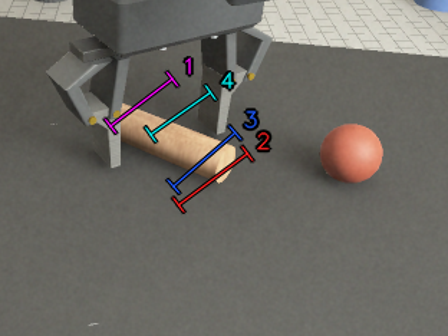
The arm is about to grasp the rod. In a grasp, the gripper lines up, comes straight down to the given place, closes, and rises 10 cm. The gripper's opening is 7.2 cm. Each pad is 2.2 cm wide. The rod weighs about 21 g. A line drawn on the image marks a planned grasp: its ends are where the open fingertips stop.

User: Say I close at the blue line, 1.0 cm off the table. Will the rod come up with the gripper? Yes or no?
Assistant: Yes
